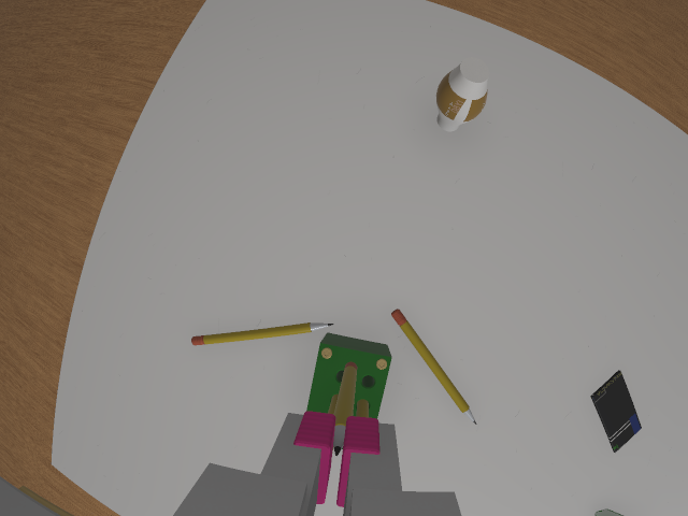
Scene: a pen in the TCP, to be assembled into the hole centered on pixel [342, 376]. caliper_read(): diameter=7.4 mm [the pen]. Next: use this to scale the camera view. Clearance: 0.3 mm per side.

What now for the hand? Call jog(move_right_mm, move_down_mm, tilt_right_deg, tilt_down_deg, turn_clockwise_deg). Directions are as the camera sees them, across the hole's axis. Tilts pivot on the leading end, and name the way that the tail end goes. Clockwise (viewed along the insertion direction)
jog(-5.8, 8.8, 0, 0, 0)
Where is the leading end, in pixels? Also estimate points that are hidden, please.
x=351, y=367
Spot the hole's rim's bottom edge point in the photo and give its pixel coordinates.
x=342, y=382
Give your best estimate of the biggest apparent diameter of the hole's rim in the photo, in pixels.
13 px
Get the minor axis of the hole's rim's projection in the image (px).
12 px
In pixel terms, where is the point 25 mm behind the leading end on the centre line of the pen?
x=349, y=378
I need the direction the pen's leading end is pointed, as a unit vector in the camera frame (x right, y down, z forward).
[0.07, 0.08, 0.99]
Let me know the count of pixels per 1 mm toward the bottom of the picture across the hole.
1.5
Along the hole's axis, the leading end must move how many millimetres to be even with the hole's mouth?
Hard to tell at this size: probably 0 to 25 mm. A closer look would settle it.
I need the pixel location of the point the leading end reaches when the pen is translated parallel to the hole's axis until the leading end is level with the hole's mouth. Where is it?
x=351, y=363
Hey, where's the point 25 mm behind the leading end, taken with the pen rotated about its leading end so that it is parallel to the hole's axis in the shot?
x=349, y=378
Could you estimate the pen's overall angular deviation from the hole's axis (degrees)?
0°
